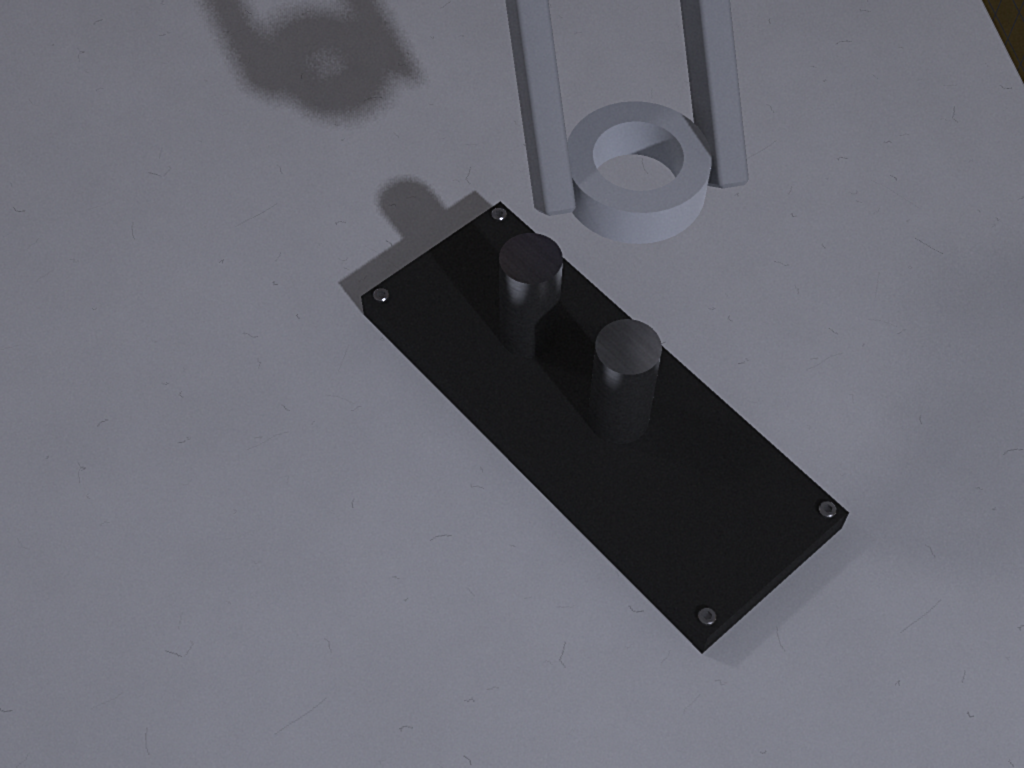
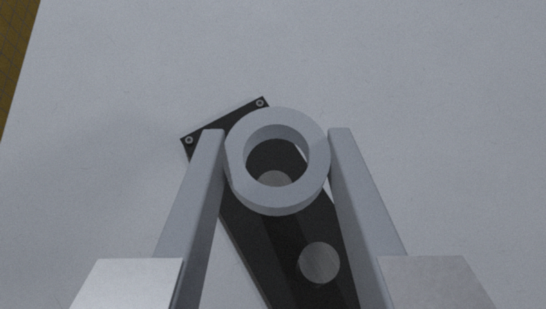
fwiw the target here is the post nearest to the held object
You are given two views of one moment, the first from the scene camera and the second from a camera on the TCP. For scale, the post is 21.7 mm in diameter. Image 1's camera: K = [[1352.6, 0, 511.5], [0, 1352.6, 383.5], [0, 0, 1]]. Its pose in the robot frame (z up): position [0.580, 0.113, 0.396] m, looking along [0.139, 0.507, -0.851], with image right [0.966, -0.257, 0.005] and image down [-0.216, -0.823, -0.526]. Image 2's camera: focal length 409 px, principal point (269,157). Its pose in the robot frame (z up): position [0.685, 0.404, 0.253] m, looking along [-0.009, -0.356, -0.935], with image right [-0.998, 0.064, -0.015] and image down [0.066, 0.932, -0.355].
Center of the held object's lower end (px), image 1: (634,187)
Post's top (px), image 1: (628,346)
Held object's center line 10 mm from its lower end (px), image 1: (637,164)
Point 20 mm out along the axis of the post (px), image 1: (633,311)
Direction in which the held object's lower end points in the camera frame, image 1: [-0.01, 0.53, 0.85]
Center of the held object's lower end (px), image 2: (276,166)
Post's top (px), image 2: (274,188)
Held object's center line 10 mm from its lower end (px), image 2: (276,158)
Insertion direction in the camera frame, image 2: [0.02, 0.36, 0.93]
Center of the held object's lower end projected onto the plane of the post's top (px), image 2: (276,206)
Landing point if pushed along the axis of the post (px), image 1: (617,320)

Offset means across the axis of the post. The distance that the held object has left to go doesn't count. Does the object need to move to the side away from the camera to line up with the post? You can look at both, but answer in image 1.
No

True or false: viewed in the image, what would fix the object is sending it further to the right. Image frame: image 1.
True

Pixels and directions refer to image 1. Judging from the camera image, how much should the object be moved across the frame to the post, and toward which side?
4.7 mm toward the right

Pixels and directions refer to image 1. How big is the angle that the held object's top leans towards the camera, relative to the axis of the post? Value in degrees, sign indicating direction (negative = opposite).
0
